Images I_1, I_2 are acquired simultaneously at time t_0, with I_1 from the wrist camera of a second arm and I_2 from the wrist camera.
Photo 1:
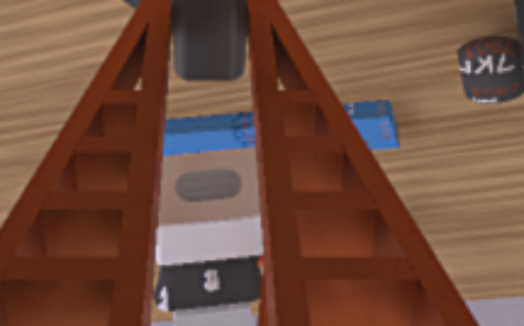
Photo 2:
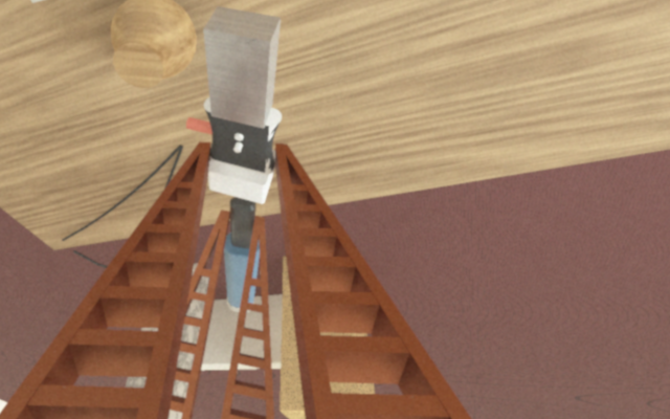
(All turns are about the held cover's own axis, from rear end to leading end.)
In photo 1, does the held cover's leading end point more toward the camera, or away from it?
Toward
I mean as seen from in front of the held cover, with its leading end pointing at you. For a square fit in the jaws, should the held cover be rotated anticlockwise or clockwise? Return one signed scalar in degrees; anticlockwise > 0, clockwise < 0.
-16.1
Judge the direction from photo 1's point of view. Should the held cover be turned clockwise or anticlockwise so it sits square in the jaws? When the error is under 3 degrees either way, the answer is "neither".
Clockwise
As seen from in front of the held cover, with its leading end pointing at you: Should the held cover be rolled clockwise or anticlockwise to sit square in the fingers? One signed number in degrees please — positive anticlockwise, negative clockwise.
-16.1
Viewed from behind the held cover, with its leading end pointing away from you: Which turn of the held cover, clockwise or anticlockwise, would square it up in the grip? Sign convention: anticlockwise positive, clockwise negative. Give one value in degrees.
16.1
